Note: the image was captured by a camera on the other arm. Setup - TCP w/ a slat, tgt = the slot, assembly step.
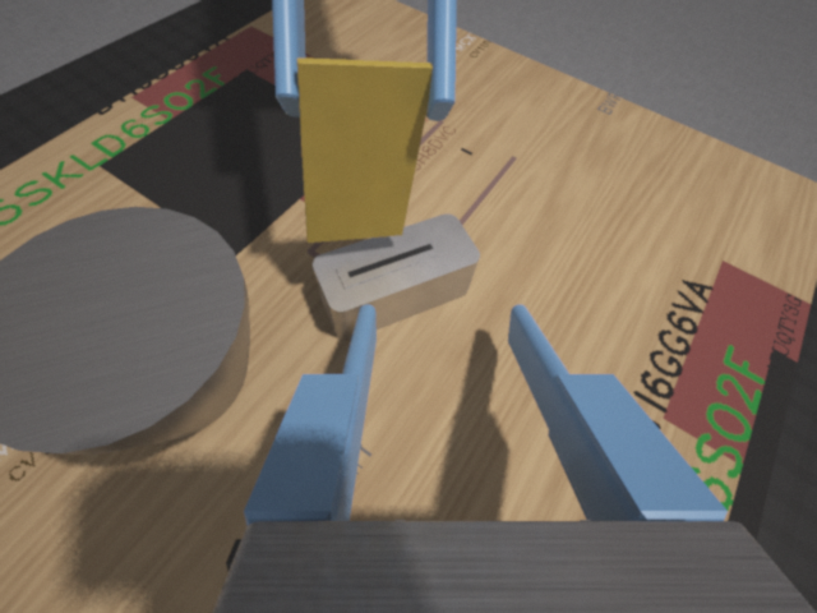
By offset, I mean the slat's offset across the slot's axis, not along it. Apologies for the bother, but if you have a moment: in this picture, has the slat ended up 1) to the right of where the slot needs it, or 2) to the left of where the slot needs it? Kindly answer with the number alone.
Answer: 2
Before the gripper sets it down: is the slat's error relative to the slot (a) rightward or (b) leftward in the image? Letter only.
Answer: b
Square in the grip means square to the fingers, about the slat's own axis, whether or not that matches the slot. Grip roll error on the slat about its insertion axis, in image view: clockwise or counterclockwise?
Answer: counterclockwise
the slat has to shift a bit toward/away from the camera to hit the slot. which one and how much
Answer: toward, 4.4 mm
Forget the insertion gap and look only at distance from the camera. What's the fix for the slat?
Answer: Move it toward the camera.
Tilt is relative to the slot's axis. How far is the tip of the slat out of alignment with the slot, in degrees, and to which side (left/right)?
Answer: 6 degrees, left
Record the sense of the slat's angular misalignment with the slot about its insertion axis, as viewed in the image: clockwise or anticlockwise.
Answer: clockwise
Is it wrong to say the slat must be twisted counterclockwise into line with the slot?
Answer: No
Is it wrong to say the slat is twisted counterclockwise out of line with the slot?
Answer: Yes
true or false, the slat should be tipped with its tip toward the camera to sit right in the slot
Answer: false
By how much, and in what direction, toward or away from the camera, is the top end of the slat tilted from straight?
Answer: 7° away from the camera
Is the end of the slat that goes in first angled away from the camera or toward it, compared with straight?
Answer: toward
